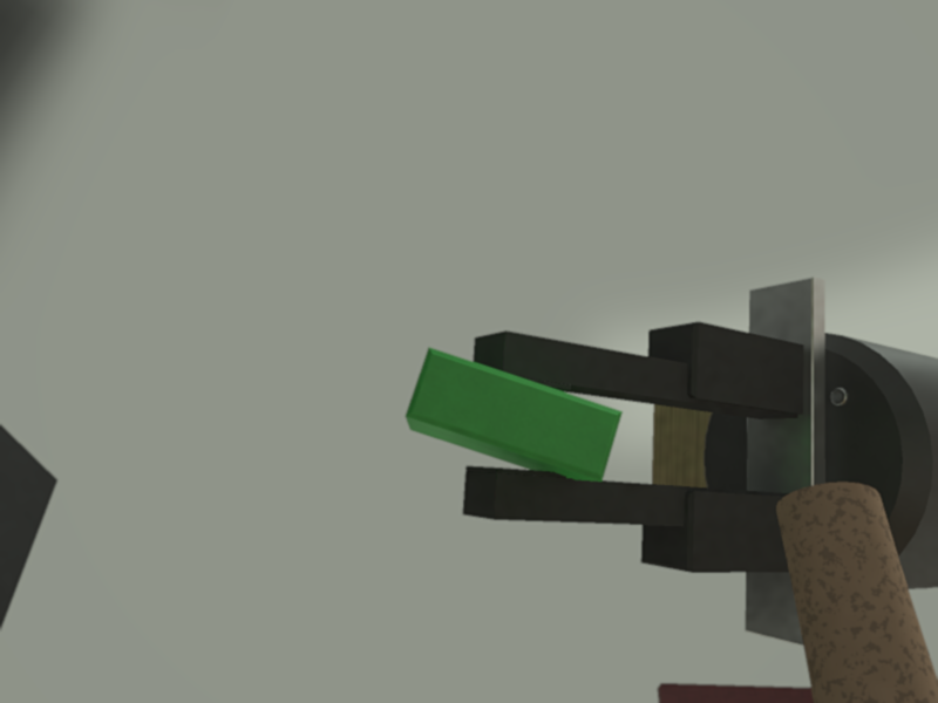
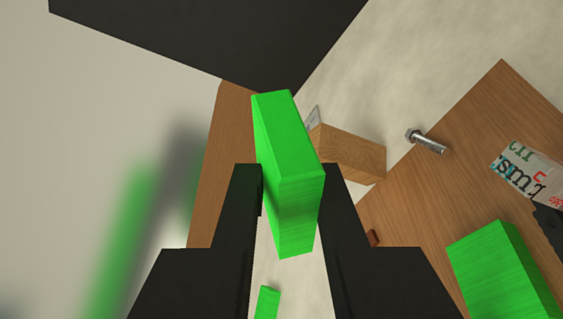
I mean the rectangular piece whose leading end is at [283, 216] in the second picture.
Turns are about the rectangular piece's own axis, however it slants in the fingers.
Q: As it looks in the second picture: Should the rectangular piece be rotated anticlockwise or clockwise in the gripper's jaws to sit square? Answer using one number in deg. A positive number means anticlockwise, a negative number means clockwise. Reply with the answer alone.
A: -14
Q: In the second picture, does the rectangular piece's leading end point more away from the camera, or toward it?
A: away
